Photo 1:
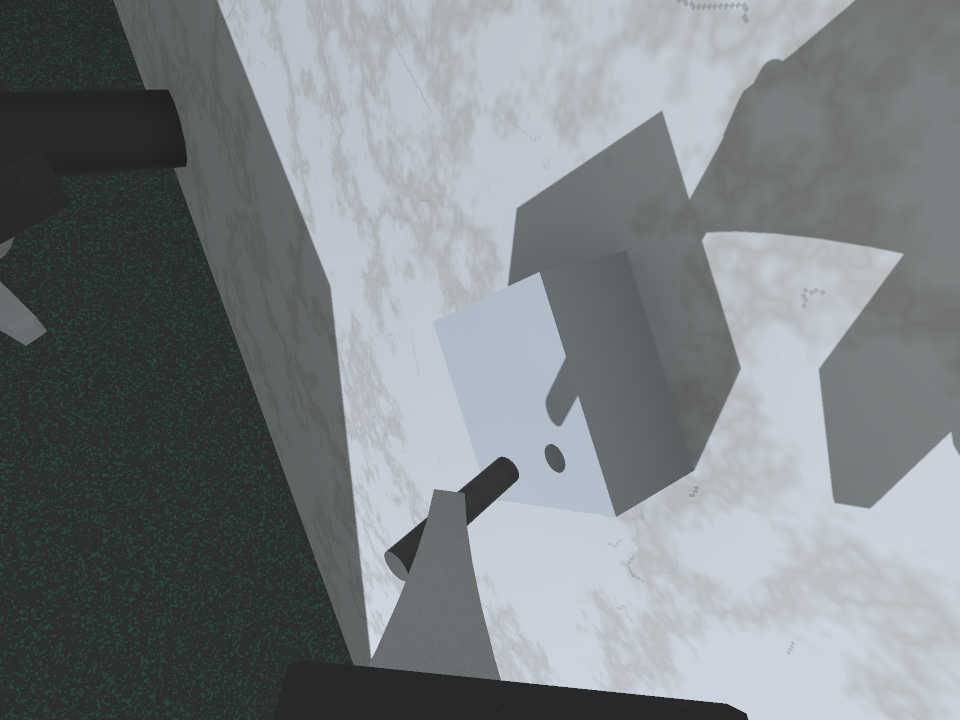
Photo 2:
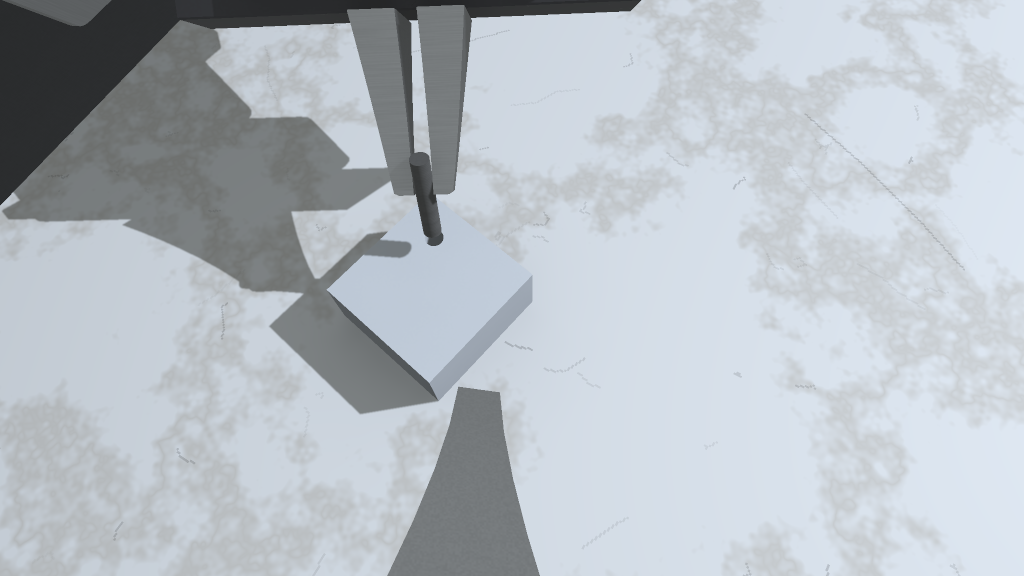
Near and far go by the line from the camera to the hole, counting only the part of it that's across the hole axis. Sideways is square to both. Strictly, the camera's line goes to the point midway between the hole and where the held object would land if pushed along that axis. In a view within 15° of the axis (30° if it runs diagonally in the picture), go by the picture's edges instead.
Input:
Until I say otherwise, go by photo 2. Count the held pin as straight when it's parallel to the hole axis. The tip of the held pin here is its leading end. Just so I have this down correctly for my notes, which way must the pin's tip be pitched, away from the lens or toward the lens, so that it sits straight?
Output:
Away

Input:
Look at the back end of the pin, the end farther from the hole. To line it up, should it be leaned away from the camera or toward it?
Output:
Toward it

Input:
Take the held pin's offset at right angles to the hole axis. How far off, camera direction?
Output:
3 mm too close to the camera.

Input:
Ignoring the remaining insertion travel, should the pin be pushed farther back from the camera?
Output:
Yes.

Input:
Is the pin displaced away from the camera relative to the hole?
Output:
No
